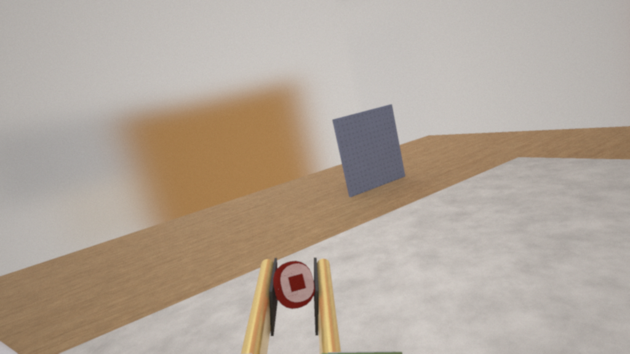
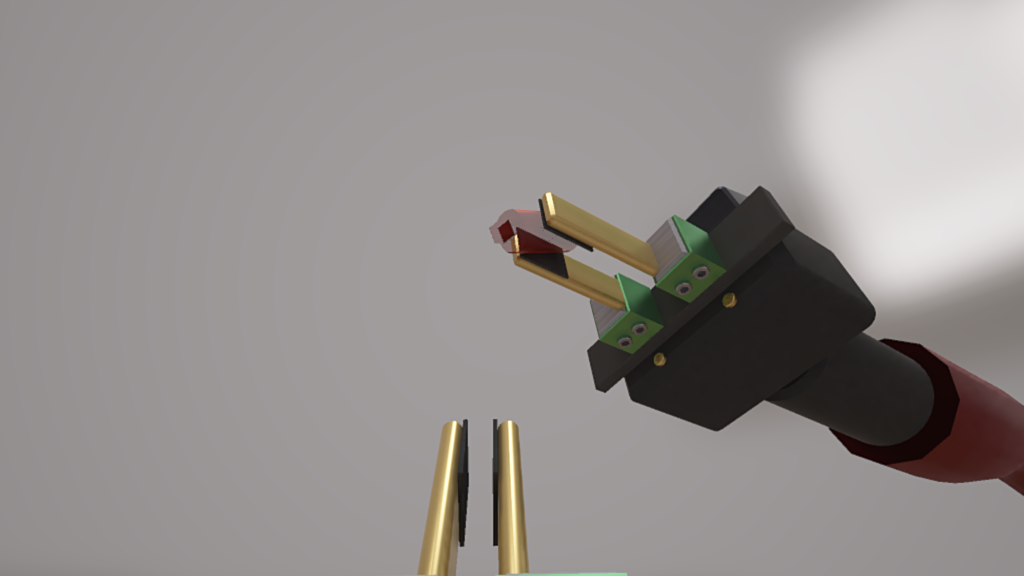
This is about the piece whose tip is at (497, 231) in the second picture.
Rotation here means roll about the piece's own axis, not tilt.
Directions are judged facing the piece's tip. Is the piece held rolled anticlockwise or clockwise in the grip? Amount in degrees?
14° clockwise
